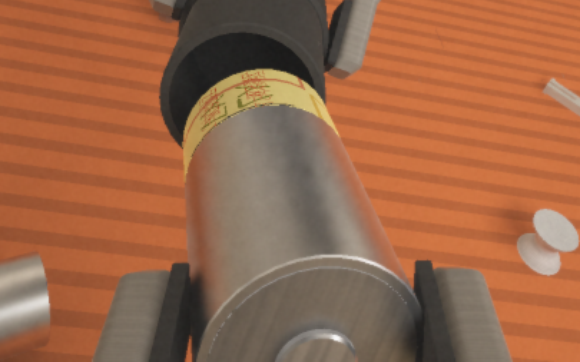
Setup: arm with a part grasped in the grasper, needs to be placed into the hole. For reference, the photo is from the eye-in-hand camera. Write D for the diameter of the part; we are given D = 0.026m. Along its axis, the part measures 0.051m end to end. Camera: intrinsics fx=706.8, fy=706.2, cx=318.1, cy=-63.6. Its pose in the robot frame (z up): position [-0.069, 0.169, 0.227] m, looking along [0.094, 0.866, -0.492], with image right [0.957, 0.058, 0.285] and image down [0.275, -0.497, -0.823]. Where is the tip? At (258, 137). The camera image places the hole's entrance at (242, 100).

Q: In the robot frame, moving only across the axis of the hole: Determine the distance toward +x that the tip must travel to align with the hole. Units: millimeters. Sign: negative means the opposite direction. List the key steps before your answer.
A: Move to the right ≈ -3.6 mm, along [0.99, 0.04, 0.14]
Move further from the camera ≈ -3.8 mm, along [0.14, -0.27, -0.95]
x: -3.6 × 0.99 + -3.8 × 0.14 = -4.1 mm
So: -4.1
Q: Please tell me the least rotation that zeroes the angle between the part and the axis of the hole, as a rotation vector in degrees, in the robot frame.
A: [5, -3, -9]
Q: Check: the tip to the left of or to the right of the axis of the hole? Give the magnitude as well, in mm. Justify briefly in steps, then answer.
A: Tip at (258, 137), hole at (242, 100)
Gap along the axis ≈ 5.4 mm
Pushed straight in, it lands at (259, 121)
Its miss has a component of 19.8 px to the right
Scale that way ≈ 5.49 px/mm
Offset = 19.8 / 5.49 = 3.6 mm
So: 3.6 mm right
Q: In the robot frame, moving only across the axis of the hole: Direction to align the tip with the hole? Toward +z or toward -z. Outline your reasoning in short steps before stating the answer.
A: Move to the right ≈ -3.6 mm, along [0.99, 0.04, 0.14]
Move further from the camera ≈ -3.8 mm, along [0.14, -0.27, -0.95]
z: -3.6 × 0.14 + -3.8 × -0.95 = 3.1 mm
So: +z
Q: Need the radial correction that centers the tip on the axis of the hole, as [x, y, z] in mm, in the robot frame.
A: [-4.1, 0.9, 3.1]
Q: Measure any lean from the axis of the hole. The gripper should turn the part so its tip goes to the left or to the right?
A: So the tip goes to the right.
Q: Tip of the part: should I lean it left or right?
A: Right.
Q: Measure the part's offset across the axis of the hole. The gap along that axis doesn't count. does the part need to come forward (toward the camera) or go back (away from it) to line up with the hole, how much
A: forward, 3.8 mm
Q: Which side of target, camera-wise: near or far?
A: Far.
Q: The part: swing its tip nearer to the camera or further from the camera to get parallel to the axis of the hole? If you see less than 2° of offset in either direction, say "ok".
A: nearer
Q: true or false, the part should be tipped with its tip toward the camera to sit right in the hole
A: true
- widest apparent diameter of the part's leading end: 150 px
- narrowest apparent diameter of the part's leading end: 131 px
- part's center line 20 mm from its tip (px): (274, 203)
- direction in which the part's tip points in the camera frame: [-0.20, -0.22, 0.95]
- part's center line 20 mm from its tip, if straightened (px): (249, 208)
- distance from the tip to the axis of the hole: 5.2 mm
